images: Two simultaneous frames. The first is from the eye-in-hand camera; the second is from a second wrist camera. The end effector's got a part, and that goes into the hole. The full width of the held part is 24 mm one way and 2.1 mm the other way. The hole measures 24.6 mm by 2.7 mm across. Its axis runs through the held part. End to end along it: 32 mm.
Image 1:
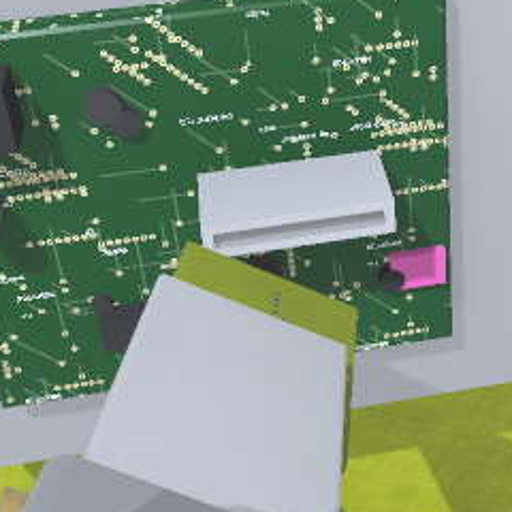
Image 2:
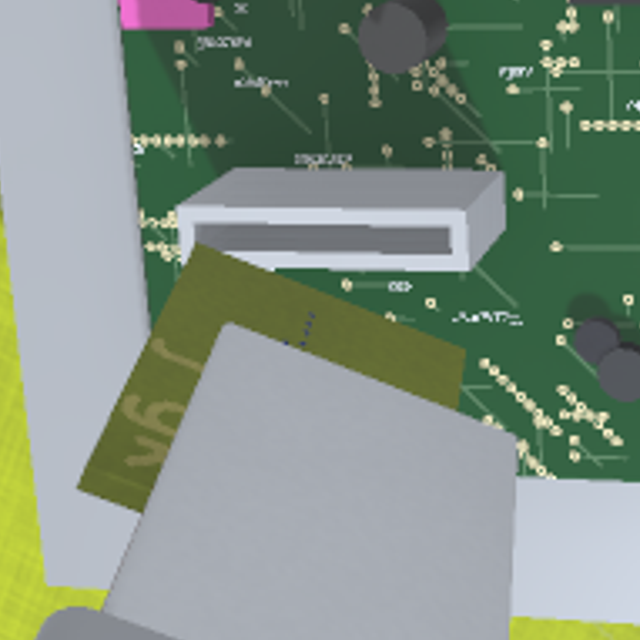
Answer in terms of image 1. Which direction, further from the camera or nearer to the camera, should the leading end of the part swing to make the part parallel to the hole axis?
Nearer

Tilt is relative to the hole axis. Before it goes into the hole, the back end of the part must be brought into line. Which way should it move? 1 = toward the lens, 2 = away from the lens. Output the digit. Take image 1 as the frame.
2

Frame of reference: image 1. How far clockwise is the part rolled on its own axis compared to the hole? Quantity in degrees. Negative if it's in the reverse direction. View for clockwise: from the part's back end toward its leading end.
28

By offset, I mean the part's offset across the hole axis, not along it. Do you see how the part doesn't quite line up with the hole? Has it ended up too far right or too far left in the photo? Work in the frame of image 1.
It's ended up too far left.

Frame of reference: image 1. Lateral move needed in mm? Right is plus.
5 mm

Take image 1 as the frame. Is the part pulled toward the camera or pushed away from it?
pulled

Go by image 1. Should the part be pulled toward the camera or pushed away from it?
pushed

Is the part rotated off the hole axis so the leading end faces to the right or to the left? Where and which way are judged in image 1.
Right

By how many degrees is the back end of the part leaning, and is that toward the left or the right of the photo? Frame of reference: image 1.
10°, toward the left.
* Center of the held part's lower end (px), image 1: (270, 280)
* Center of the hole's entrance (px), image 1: (300, 229)
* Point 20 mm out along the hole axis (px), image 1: (317, 321)
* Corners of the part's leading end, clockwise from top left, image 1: (187, 239), (357, 307), (351, 320), (182, 252)
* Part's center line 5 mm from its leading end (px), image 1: (266, 300)
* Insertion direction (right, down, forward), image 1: [-0.17, -0.49, 0.85]
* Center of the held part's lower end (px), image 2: (328, 305)
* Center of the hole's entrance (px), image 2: (320, 238)
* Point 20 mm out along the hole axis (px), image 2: (233, 313)
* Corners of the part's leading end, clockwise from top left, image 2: (196, 240), (466, 348), (456, 368), (188, 261)
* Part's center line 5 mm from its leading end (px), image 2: (319, 335)
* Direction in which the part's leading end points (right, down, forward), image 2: [0.01, -0.36, 0.93]
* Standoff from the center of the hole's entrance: 13 mm
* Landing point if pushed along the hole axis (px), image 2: (376, 258)
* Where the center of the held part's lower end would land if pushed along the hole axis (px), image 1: (262, 224)

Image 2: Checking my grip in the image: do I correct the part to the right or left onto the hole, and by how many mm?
Left, 5 mm

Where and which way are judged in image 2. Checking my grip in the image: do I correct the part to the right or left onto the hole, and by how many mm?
Left, 5 mm

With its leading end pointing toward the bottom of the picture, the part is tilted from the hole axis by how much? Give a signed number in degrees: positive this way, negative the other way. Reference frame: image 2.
-9

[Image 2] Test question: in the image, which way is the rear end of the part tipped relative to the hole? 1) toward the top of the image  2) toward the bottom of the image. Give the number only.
2
